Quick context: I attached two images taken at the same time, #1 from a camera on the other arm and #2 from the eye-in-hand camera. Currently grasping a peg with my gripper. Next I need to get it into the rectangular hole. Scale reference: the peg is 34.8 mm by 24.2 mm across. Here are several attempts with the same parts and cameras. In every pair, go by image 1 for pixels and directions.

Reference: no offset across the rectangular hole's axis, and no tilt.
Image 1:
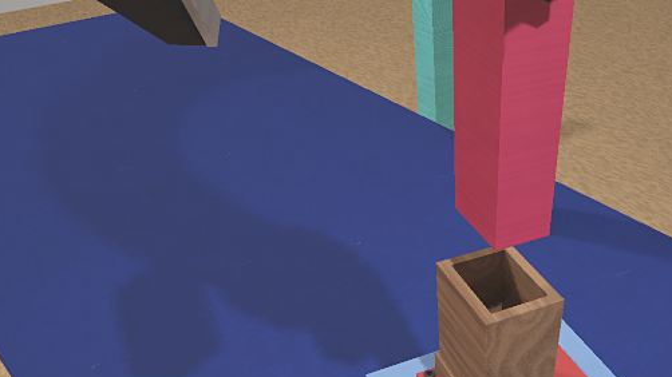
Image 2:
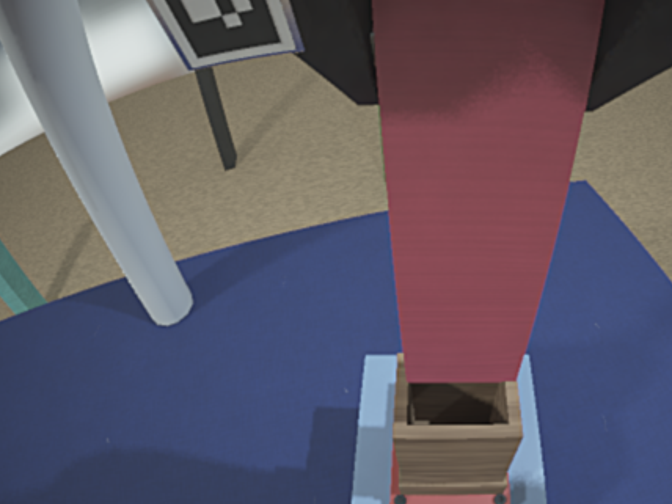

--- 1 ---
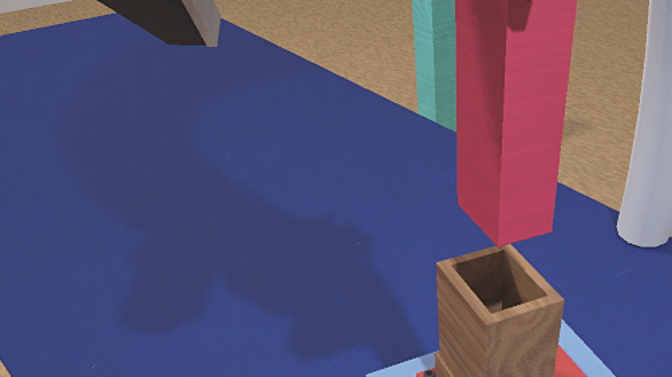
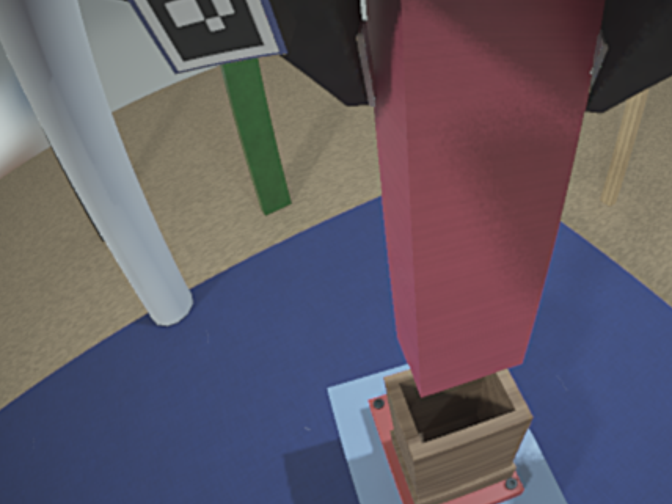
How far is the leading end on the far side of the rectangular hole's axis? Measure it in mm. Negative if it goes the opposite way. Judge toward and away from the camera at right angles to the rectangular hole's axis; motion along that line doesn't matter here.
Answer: 0.6
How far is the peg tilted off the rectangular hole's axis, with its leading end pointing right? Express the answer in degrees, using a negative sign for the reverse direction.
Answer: 0.0

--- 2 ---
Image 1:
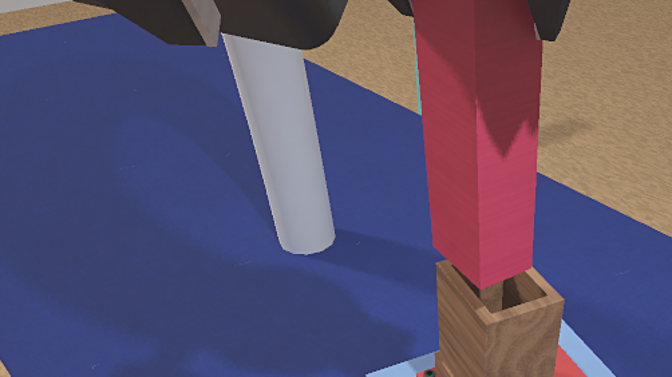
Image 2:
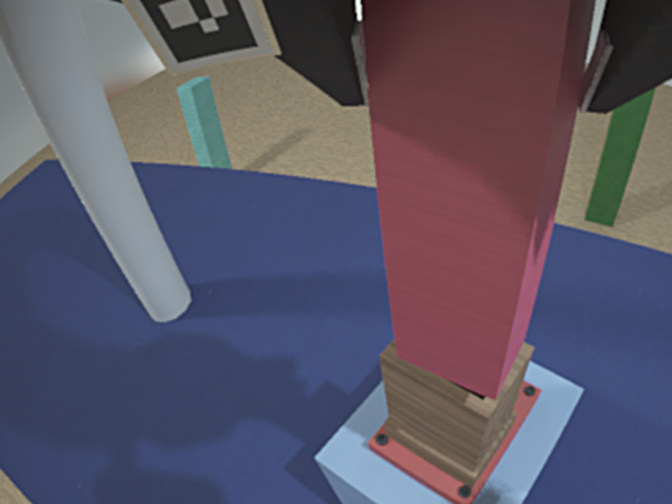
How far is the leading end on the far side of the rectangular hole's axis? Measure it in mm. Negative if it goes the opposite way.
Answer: -12.7
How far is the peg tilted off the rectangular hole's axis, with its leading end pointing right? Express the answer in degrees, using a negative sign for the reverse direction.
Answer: 1.9

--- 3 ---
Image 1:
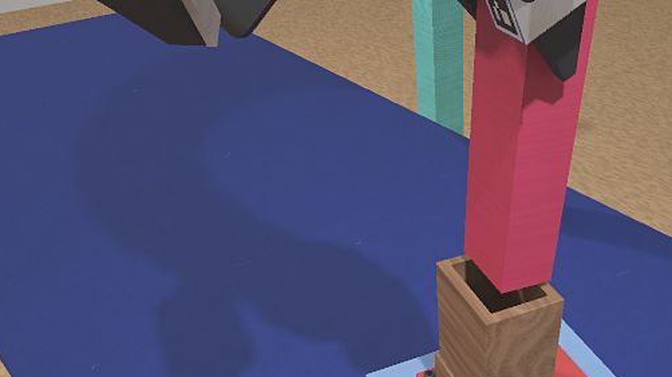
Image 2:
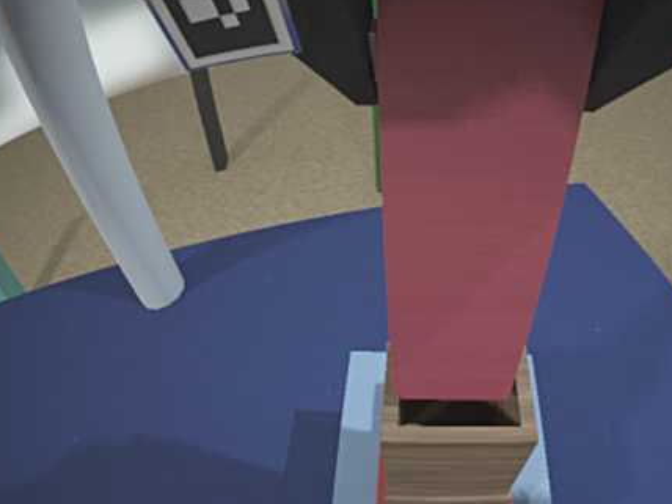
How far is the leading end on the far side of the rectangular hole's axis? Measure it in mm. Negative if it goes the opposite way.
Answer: 5.0
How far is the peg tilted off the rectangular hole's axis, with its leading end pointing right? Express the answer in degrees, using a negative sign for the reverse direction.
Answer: -2.7

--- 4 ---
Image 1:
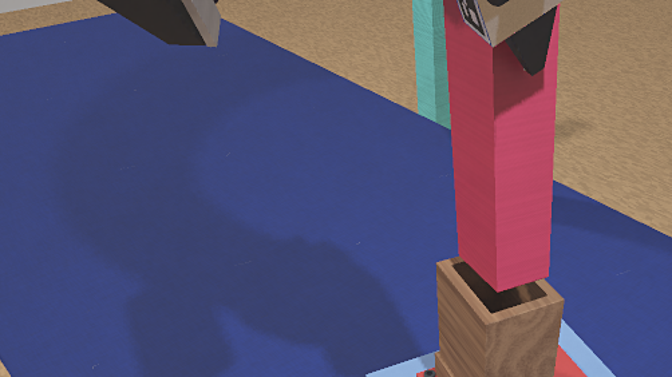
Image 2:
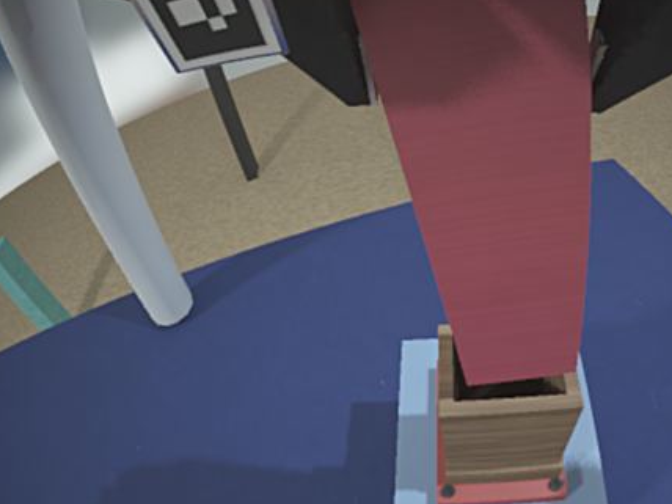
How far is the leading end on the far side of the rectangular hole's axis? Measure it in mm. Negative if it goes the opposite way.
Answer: -3.0
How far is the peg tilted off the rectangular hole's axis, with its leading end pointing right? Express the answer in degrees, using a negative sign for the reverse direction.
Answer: 3.1

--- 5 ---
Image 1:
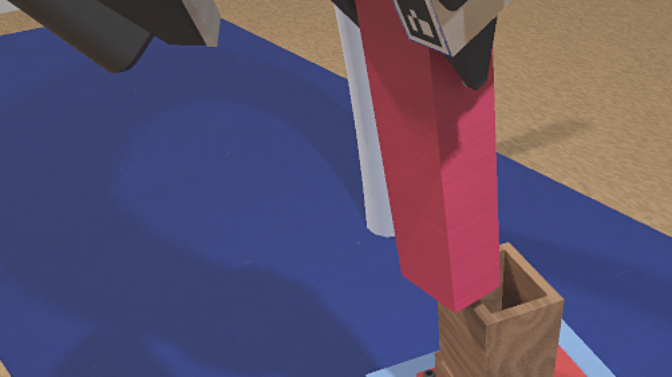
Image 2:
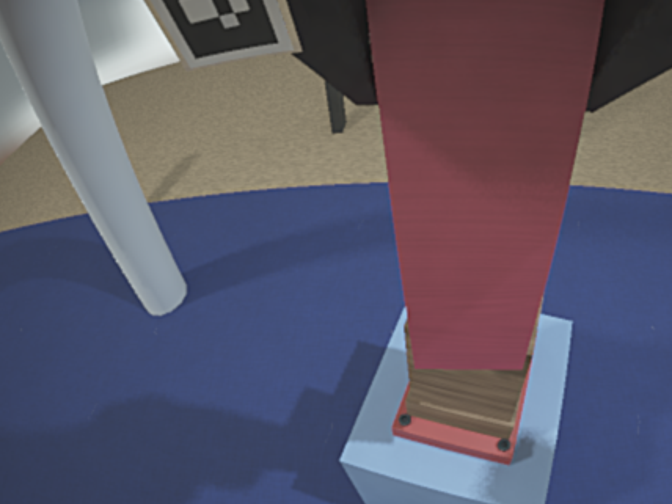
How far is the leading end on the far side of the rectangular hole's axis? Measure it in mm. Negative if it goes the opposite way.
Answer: -11.9
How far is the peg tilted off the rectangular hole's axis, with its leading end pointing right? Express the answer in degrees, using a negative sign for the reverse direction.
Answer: 3.6
